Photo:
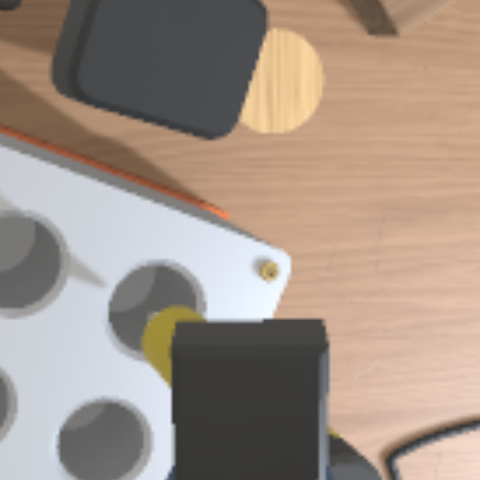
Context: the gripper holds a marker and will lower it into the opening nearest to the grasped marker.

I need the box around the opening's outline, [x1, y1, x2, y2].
[110, 266, 199, 355]

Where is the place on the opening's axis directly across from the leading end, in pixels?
x=162, y=318

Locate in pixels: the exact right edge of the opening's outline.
x=199, y=307

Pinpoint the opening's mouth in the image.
x=155, y=311

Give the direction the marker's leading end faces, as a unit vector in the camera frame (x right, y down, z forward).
[-0.34, -0.29, 0.90]

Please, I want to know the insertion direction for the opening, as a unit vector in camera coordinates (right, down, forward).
[-0.34, -0.29, 0.90]

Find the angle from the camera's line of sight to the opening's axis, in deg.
21

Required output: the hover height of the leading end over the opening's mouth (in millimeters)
6.7

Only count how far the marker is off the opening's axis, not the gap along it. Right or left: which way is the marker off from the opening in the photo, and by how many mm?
Left, 2.5 mm

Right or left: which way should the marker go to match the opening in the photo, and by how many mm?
Right, 2.5 mm

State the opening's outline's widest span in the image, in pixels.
92

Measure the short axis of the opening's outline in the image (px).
85

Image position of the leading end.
x=151, y=315

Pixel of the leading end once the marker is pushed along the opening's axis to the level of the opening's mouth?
x=144, y=308
